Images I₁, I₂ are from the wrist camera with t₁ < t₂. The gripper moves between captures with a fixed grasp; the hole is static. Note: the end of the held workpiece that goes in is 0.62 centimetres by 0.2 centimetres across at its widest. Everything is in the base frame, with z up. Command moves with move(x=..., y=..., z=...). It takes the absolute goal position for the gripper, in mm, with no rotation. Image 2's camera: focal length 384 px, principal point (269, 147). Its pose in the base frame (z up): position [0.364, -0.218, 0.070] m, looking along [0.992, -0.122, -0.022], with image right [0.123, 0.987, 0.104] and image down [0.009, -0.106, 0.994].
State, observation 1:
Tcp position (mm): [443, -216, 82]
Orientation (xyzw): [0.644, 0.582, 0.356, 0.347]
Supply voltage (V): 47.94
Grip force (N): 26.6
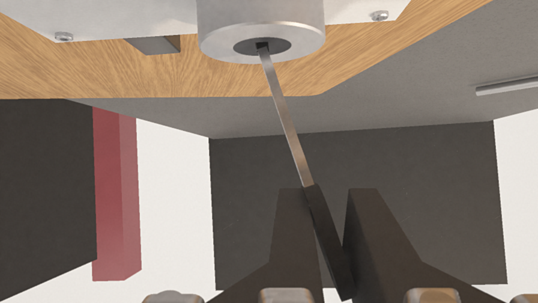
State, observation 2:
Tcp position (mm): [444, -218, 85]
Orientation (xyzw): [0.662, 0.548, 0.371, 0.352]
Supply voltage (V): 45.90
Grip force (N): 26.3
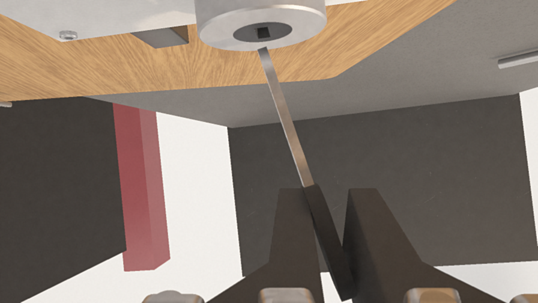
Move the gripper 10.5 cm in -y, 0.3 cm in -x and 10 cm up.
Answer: move(x=441, y=-323, z=185)

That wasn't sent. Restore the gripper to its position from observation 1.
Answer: move(x=443, y=-216, z=82)
